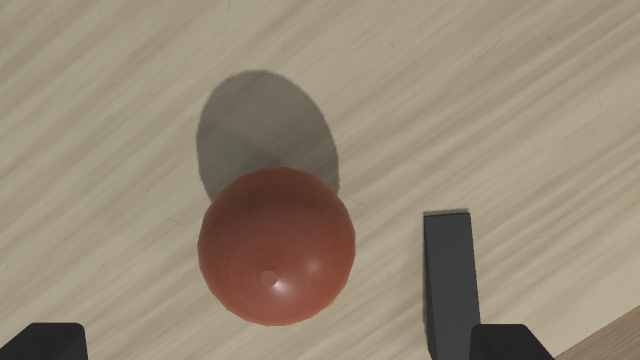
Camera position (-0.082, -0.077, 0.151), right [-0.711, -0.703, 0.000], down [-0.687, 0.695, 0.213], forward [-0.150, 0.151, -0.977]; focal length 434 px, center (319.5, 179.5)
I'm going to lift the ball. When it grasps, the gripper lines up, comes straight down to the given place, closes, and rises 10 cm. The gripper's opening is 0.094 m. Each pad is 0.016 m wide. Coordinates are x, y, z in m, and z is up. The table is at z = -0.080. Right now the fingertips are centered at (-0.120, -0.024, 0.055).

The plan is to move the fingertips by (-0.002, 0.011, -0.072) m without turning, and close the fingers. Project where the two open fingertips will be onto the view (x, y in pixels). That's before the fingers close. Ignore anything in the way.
(166, 265) and (393, 266)

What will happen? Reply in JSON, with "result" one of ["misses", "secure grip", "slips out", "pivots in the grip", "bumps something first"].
{"result": "slips out"}

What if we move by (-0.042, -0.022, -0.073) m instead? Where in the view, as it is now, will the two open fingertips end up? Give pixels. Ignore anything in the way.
(292, 275) and (516, 275)

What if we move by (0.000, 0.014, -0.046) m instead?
(131, 300) and (395, 301)
